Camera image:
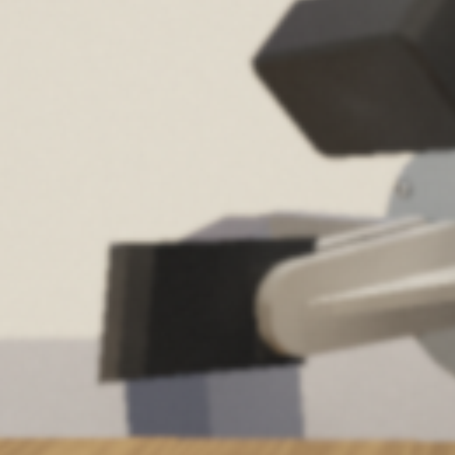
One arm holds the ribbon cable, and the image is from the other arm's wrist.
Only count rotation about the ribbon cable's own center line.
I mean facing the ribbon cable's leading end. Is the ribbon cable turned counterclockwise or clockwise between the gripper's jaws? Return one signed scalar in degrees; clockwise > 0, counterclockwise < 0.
8
